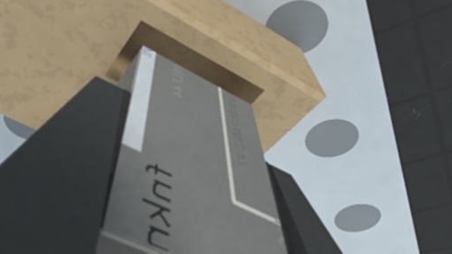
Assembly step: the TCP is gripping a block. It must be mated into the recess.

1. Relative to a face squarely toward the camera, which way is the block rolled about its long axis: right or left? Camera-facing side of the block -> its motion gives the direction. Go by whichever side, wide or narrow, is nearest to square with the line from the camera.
Right
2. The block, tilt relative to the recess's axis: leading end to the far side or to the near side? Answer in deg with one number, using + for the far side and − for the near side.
0
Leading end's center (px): [184, 94]
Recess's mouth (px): [184, 82]
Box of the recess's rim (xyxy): [104, 20, 264, 135]
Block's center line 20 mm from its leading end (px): [183, 164]
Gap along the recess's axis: 4.3 mm
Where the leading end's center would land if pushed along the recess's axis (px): [184, 82]
